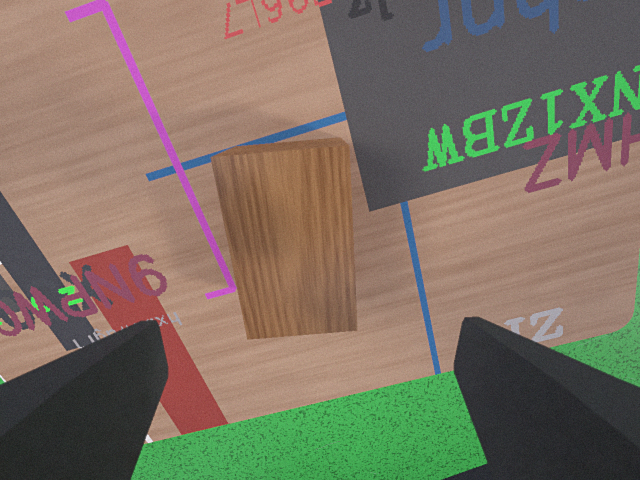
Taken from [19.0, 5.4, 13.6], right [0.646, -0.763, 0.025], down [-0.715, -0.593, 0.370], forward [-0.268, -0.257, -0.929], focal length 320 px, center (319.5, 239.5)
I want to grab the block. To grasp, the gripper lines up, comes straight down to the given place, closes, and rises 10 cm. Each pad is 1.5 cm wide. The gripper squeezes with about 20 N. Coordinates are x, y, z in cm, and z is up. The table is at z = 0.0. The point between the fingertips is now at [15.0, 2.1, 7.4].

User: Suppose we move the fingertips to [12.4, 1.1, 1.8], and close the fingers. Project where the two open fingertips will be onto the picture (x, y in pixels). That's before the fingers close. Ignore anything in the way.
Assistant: [209, 307] and [374, 306]

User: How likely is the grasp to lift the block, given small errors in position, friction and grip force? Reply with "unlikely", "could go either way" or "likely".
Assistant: likely

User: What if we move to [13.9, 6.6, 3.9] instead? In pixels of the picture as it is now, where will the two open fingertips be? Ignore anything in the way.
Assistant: [62, 219] and [291, 218]

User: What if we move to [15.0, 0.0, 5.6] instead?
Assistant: [249, 342] and [477, 339]

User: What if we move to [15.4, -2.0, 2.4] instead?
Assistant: [308, 308] and [478, 306]

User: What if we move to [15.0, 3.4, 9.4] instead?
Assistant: [42, 388] and [456, 381]

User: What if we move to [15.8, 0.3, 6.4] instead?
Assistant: [251, 335] and [506, 332]

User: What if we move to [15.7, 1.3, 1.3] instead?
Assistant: [252, 245] and [422, 244]

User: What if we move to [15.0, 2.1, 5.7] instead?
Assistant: [188, 308] and [433, 305]

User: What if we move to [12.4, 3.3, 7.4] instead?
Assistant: [66, 384] and [349, 380]
